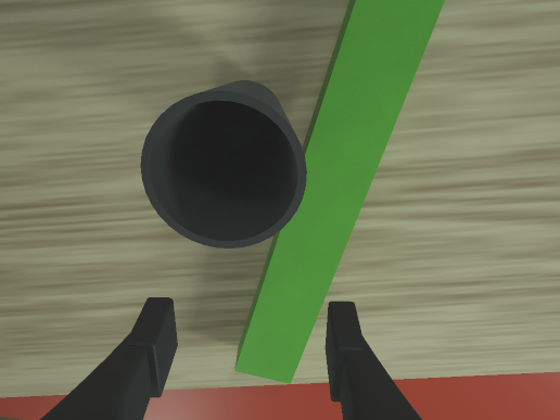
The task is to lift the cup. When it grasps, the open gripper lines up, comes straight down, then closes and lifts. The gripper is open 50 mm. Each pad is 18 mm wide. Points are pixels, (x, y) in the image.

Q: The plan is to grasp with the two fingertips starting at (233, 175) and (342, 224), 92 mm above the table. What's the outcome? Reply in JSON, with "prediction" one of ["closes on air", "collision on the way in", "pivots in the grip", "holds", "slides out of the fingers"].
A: {"prediction": "holds"}
